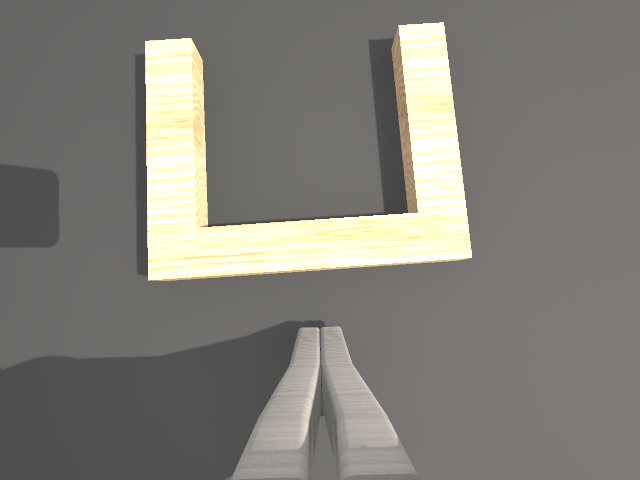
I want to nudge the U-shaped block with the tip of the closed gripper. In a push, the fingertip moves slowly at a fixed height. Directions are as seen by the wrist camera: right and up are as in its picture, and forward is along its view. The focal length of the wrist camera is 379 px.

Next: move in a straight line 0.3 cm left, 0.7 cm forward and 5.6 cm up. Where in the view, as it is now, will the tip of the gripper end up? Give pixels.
[311, 189]

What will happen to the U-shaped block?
It slides along with almost no turn.
